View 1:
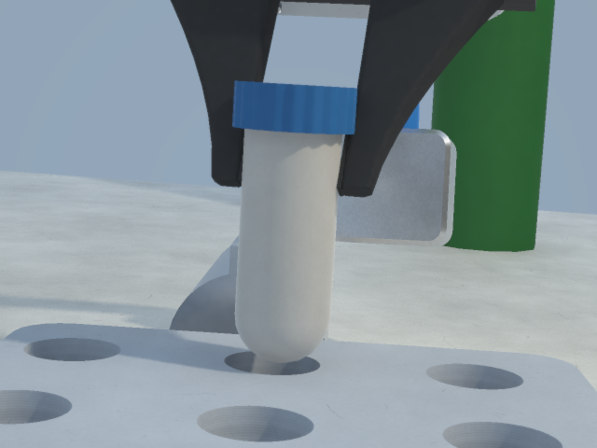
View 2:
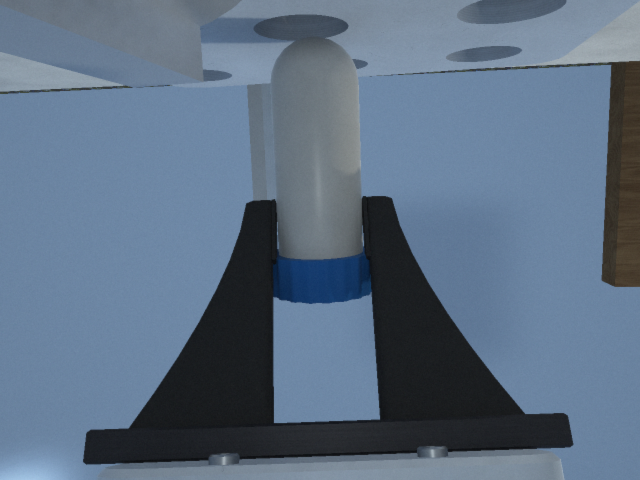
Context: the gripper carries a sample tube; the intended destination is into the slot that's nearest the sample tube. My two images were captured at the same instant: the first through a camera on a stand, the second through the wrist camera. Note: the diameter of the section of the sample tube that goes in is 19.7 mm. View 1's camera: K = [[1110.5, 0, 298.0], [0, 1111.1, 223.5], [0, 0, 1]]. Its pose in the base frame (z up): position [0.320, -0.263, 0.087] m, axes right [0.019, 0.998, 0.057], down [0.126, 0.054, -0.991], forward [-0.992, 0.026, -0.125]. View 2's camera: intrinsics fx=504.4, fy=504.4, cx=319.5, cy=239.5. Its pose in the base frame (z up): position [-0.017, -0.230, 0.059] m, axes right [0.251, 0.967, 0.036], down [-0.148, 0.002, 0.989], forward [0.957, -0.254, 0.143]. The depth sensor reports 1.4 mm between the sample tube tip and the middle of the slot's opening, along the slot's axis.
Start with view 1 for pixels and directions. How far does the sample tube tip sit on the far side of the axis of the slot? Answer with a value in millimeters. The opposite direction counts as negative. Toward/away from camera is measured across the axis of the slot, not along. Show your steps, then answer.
View 1: tip at (279, 360), slot at (272, 362)
View 2: tip at (312, 38), slot at (301, 28)
Let g be the gap along the axis, d the offset away from view 1's camera, and s the offset to the right in view 1
s ≈ 1.6 mm
In view 1 it looks 0.5 mm out along the axis: 0.97 g + 0.25 d = 0.5
In view 2 it looks 2.1 mm out along the axis: 0.97 g - 0.24 d - 0.07 s = 2.1
Solving: g = 1.4 mm, d = -3.5 mm
Answer: -3.5
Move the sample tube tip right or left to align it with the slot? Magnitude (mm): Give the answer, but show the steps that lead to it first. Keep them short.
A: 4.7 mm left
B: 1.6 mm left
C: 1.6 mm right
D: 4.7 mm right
Tip at (279, 360), slot at (272, 362)
Gap along the axis ≈ 1.4 mm
Pushed straight in, it lands at (279, 367)
Its miss has a component of 7.5 px right
Scale that way ≈ 4.79 px/mm
Offset = 7.5 / 4.79 = 1.6 mm
Answer: B
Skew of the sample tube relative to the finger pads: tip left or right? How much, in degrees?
0°
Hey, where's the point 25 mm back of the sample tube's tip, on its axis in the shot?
(286, 241)
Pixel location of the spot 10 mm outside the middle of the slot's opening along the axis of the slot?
(274, 315)
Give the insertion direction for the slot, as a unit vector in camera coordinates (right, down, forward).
[-0.06, 0.99, 0.12]
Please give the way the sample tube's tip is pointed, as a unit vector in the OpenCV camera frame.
[-0.06, 0.99, 0.12]
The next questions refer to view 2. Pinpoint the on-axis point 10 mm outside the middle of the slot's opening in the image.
(303, 77)
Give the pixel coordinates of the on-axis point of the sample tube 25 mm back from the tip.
(317, 153)
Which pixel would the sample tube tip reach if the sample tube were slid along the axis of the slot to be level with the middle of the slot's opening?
(312, 32)
